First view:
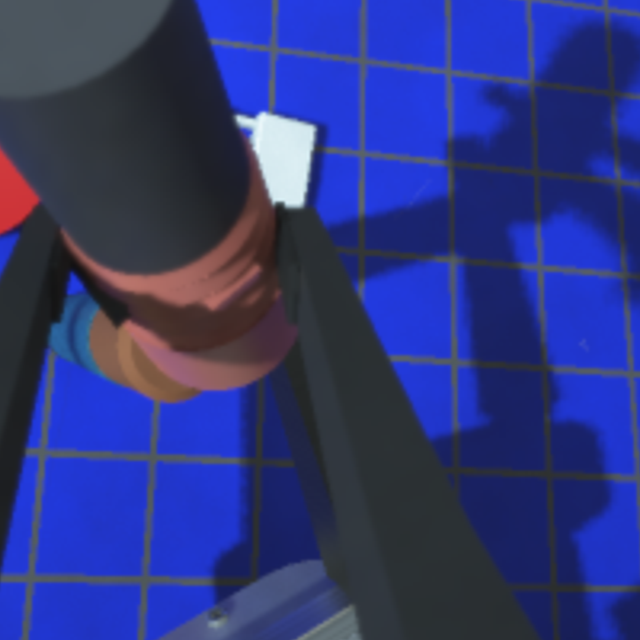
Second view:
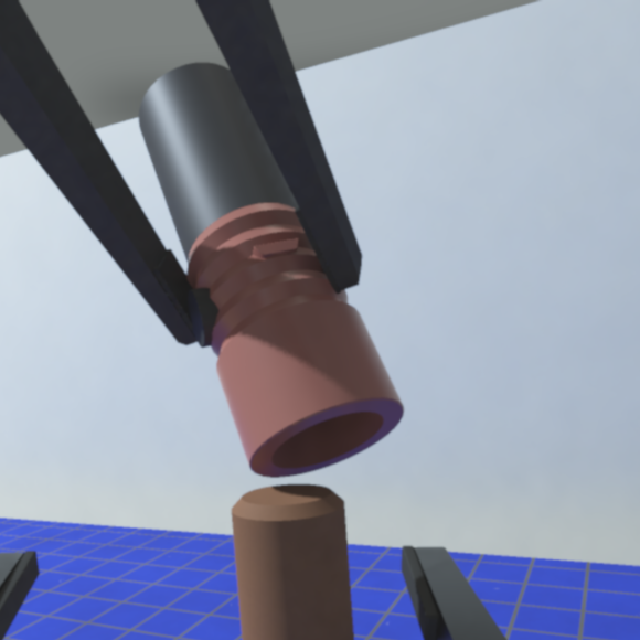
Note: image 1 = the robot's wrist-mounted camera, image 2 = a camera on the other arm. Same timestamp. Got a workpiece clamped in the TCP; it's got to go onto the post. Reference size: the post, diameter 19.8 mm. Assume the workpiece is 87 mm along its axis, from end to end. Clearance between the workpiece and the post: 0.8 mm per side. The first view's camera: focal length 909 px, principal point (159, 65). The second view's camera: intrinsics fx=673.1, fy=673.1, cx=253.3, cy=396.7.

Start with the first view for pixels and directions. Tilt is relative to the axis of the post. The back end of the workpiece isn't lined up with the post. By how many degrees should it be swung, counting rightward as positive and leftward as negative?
+25.1°
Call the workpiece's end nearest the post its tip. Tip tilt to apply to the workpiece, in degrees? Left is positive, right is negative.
+25.1°
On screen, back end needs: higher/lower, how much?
Lower, 19.9°
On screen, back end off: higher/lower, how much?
Higher, 19.9°
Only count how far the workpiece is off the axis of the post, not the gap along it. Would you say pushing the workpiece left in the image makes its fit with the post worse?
No
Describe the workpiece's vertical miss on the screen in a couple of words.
Too far up
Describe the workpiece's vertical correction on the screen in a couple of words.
Move it down
